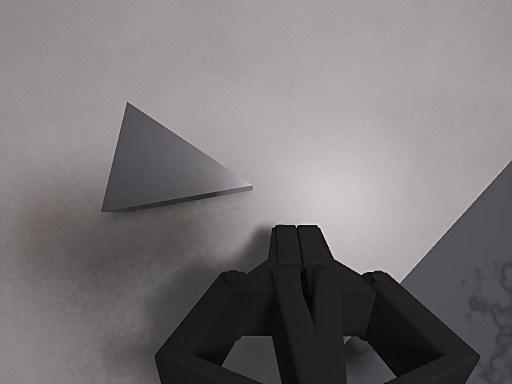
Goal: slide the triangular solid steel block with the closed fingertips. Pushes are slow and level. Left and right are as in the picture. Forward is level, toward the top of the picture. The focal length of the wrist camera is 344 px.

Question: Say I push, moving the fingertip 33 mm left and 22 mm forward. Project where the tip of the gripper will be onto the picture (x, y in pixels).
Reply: [204, 188]

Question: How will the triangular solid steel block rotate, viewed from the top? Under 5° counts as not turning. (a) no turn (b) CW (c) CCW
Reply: c

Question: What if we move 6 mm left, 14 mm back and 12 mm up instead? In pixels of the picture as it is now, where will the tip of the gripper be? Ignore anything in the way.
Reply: [279, 295]

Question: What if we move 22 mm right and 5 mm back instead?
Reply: [355, 261]

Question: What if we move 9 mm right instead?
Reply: [318, 248]

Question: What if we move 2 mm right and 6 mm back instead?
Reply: [301, 265]
